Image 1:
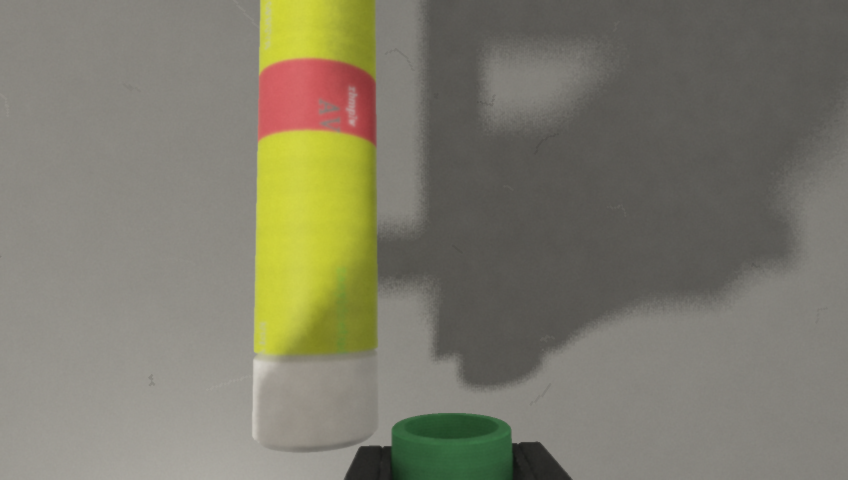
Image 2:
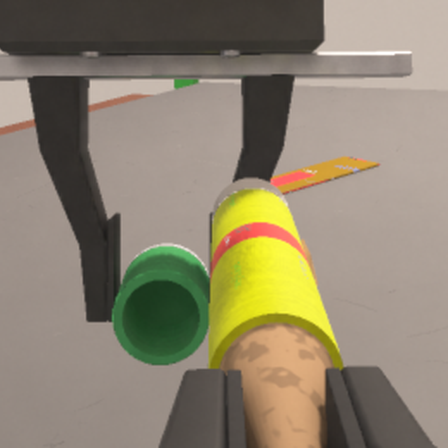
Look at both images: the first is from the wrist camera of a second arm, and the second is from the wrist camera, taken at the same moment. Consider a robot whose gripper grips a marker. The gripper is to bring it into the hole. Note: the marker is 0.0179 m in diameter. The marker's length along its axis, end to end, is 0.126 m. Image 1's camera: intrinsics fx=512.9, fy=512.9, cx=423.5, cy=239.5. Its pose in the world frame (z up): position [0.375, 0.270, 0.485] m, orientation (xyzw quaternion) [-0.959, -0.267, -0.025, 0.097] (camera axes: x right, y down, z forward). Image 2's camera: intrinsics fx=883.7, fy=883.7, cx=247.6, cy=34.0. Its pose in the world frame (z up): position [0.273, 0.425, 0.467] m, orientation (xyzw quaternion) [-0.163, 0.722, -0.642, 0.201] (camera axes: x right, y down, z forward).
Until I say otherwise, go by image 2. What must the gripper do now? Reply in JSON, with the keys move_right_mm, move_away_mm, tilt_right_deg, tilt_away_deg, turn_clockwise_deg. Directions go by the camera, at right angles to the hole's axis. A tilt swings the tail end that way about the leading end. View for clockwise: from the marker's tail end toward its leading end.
{"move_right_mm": -19.9, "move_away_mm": 26.8, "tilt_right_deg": 0, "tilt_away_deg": 0, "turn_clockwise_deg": 0}
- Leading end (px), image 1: [316, 435]
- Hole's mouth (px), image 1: [450, 425]
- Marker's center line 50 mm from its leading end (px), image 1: [318, 104]
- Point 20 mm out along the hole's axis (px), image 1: [448, 322]
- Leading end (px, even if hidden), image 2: [250, 215]
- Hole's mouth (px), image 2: [160, 318]
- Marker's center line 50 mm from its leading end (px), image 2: [261, 282]
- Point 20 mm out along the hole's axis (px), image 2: [154, 350]
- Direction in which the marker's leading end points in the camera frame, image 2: [-0.03, -0.03, 1.00]
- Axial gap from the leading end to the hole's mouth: 5.3 mm
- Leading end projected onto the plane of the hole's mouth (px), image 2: [249, 210]
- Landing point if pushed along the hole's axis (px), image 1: [316, 473]
